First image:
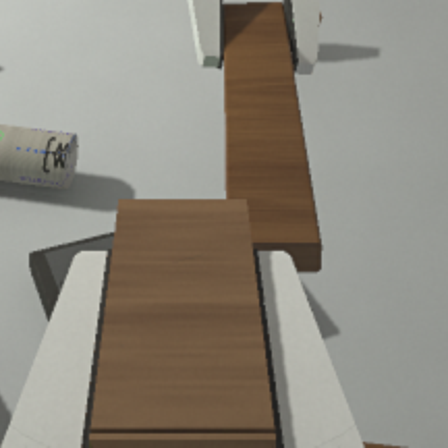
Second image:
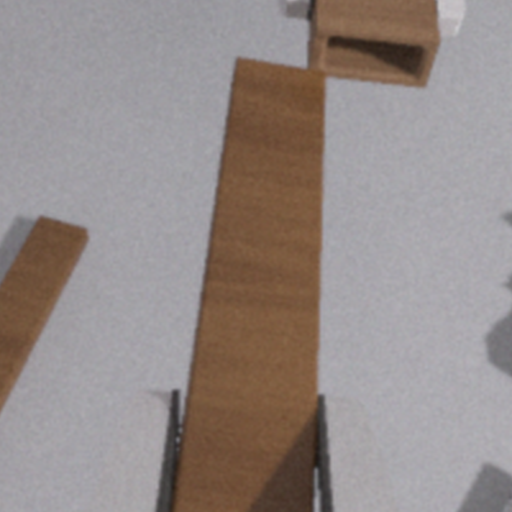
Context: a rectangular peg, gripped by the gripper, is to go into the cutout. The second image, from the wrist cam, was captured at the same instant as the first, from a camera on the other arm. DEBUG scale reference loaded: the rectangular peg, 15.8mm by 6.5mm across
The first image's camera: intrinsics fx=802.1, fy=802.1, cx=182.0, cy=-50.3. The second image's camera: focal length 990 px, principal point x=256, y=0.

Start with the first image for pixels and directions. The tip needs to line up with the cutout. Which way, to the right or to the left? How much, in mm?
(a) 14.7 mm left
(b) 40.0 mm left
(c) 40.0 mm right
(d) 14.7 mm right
a

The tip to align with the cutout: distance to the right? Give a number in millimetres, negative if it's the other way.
-14.7
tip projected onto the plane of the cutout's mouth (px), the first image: x=274, y=260

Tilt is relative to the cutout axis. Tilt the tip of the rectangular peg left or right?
Right
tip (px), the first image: x=274, y=257
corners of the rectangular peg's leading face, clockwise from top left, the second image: x=235, y=56, x=327, y=71, x=319, y=99, x=230, y=84

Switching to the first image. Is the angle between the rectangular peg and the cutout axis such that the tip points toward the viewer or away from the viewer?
away

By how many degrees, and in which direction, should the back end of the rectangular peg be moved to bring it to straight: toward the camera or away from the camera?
5°, away from the camera

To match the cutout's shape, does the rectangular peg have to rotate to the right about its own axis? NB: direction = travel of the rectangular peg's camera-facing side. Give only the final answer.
yes

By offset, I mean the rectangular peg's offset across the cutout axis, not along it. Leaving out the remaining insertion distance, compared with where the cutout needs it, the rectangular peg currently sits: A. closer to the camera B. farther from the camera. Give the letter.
B
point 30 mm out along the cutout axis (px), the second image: x=382, y=202
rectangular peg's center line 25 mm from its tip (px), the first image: x=265, y=161
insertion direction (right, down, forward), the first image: [0.00, 0.33, -0.95]
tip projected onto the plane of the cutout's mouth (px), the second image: x=278, y=75
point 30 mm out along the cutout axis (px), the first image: x=182, y=129
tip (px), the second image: x=278, y=78

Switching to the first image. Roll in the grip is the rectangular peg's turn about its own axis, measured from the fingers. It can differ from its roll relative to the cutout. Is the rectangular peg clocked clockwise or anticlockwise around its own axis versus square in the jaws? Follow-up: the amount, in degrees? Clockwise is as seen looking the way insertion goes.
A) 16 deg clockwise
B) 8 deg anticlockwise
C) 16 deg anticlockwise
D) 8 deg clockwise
D
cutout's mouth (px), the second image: x=373, y=58
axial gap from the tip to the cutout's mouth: 0.7 mm
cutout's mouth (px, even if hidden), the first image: x=182, y=228
